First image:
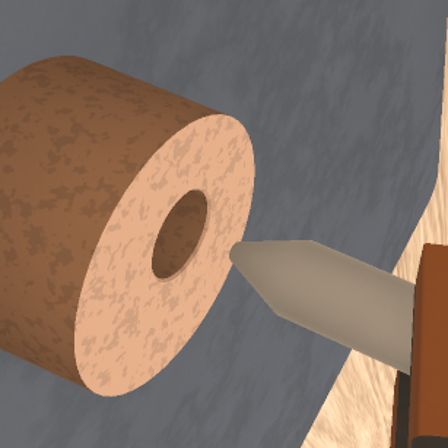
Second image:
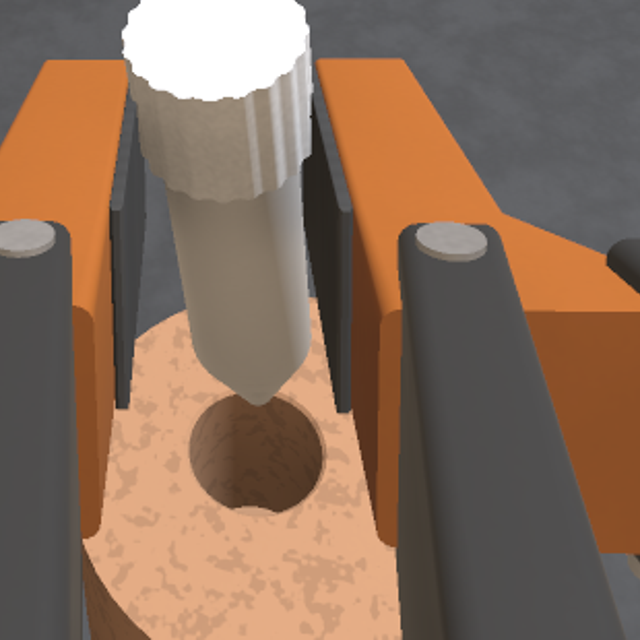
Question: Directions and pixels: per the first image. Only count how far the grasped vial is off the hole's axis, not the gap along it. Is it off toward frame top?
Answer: Yes

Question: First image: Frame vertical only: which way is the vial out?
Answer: Toward the top

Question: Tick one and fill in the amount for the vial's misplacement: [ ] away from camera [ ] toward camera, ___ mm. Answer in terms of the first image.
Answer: Away from camera, 1.2 mm

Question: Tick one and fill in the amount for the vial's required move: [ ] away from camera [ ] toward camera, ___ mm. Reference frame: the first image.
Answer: Toward camera, 1.2 mm

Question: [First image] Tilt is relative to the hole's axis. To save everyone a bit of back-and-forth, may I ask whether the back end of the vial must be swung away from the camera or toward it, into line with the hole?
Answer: Away
